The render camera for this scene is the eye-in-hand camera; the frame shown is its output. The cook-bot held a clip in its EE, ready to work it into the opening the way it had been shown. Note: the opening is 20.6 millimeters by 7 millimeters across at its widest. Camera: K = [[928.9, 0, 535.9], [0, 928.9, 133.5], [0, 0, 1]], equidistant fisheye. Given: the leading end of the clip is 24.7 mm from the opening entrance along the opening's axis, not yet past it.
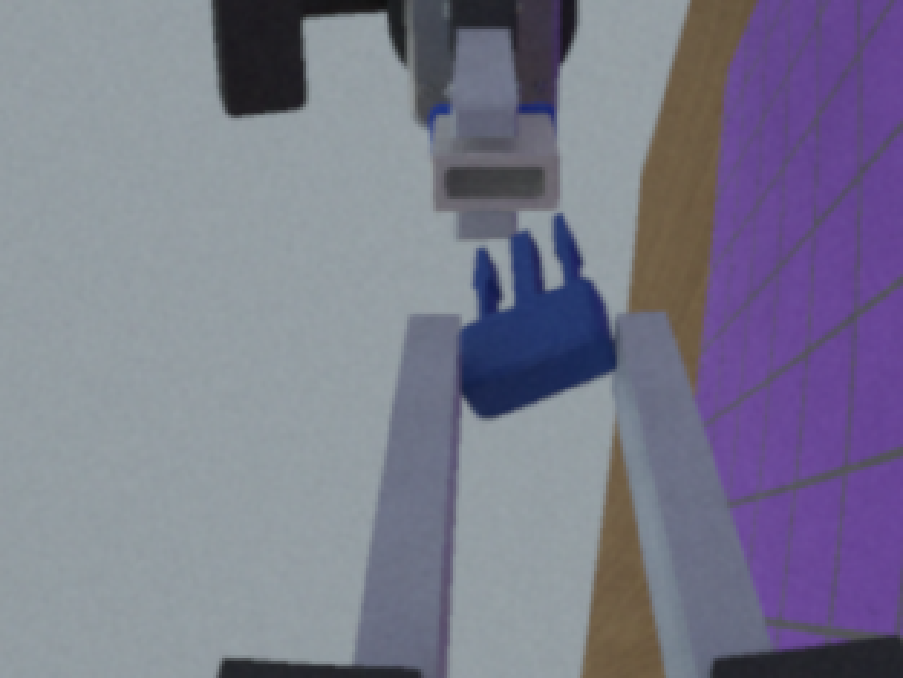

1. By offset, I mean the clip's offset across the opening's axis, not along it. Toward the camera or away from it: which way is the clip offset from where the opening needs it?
Away
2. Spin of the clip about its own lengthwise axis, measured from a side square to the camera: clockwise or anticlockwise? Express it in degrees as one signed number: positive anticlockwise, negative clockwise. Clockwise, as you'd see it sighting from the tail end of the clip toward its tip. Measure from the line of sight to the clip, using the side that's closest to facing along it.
20
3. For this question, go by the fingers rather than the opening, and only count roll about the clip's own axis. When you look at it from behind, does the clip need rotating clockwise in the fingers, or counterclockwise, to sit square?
clockwise
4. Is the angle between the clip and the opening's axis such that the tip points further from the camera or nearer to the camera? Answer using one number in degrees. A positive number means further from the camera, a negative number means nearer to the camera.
-4
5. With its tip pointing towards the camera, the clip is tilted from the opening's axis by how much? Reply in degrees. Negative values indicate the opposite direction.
4
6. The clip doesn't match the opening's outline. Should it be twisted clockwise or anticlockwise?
clockwise
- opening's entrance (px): (495, 183)
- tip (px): (524, 242)
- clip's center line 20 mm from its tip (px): (531, 305)
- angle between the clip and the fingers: 6 deg
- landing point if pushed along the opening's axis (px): (519, 188)
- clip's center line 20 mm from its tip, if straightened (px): (530, 298)
